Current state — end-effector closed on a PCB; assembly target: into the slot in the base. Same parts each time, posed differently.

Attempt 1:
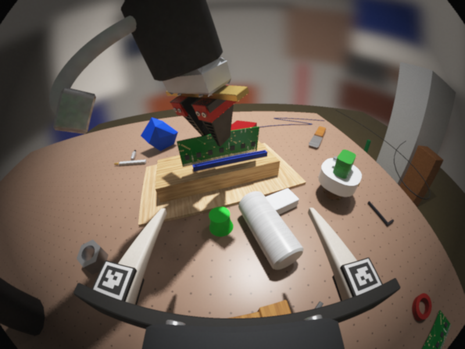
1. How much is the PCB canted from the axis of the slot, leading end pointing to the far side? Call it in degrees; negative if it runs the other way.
+8

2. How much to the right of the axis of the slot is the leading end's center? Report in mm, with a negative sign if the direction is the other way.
-13.3

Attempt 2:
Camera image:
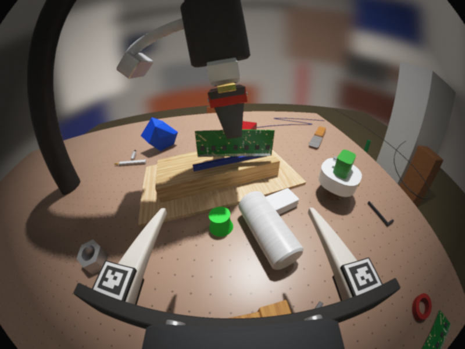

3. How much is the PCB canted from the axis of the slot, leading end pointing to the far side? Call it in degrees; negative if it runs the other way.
0

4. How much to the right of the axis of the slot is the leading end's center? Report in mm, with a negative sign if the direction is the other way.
+4.8

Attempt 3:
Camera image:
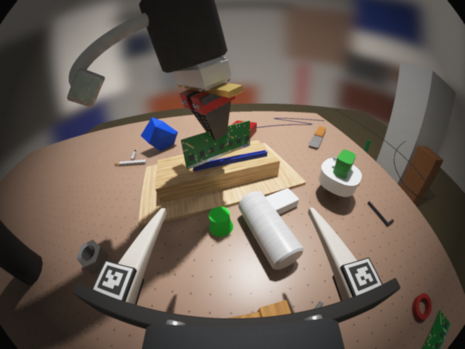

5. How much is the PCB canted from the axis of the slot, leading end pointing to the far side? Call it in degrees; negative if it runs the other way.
-4

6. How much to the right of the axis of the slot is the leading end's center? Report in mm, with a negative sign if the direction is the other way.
-12.5

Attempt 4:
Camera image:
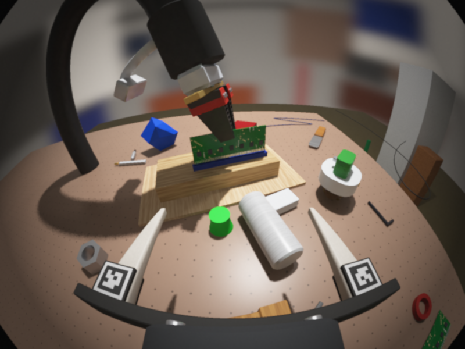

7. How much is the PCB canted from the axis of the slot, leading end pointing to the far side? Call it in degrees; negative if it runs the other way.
0

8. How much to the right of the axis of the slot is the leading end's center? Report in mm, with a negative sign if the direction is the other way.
-0.1

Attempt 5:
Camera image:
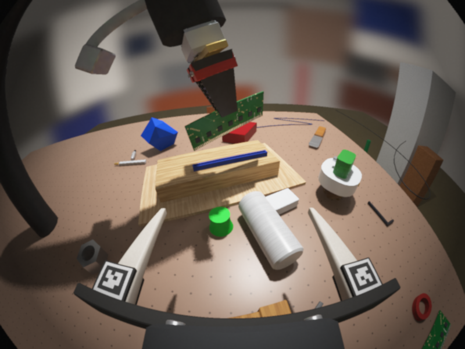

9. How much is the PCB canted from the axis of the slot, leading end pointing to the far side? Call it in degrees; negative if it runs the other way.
+21

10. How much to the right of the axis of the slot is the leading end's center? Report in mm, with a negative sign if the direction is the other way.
+0.6
